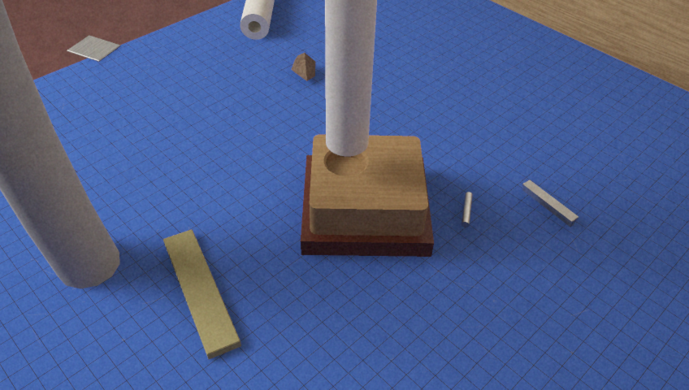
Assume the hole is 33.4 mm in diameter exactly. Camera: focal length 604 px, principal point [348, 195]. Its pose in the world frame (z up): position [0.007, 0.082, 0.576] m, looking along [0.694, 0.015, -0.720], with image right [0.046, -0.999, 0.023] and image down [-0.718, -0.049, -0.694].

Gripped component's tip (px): [347, 142]
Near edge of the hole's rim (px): [345, 174]
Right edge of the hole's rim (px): [366, 161]
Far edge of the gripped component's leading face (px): [347, 128]
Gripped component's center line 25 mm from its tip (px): [347, 116]
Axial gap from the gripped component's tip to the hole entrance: 27.5 mm
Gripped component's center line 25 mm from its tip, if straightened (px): [347, 116]
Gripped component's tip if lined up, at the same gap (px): [346, 134]
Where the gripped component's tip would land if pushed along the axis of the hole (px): [346, 167]

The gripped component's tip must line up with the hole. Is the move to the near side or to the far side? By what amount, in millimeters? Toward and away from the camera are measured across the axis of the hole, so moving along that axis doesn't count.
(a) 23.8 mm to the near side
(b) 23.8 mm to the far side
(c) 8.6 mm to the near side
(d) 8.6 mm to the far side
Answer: d

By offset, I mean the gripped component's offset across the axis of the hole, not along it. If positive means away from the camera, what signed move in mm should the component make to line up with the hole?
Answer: +8.6 mm

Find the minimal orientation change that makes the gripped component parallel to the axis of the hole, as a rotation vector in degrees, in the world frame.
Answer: [0, 0, 0]

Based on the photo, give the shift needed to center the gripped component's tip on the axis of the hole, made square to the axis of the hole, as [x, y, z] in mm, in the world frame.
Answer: [8.6, 0.6, 0.0]

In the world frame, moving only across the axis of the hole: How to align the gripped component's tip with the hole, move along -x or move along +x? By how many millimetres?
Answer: 8.6 mm +x

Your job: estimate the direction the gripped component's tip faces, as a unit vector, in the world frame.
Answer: [0.00, 0.00, -1.00]

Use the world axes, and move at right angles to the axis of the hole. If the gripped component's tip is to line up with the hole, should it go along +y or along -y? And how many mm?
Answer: 0.6 mm +y

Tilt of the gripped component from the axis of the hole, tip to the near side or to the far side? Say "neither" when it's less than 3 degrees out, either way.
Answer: neither
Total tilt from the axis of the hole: 0 degrees
